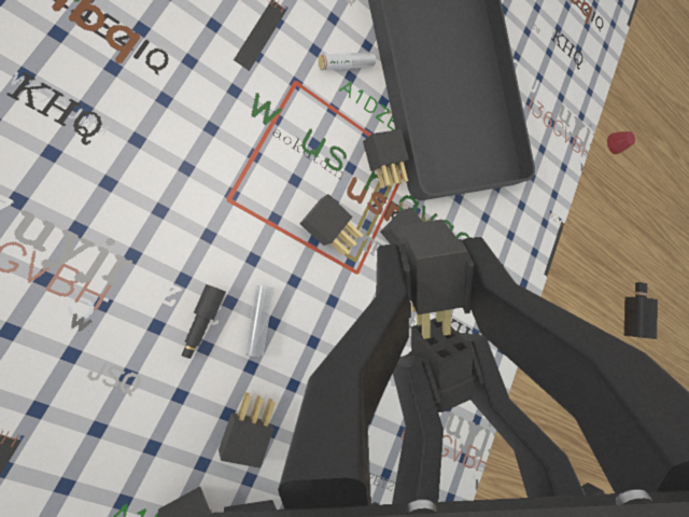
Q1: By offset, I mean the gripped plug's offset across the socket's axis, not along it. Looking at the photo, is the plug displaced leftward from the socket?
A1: Yes

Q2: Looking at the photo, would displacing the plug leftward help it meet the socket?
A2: No

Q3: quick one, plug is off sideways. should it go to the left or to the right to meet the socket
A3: to the right

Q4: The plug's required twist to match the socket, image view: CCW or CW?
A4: CCW

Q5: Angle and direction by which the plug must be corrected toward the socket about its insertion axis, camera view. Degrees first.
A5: 14.8° counterclockwise

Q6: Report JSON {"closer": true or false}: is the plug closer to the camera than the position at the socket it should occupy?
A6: {"closer": true}

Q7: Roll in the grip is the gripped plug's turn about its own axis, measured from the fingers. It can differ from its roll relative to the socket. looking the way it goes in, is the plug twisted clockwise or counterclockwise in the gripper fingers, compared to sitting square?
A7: counterclockwise

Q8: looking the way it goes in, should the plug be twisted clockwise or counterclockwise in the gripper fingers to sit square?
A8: clockwise
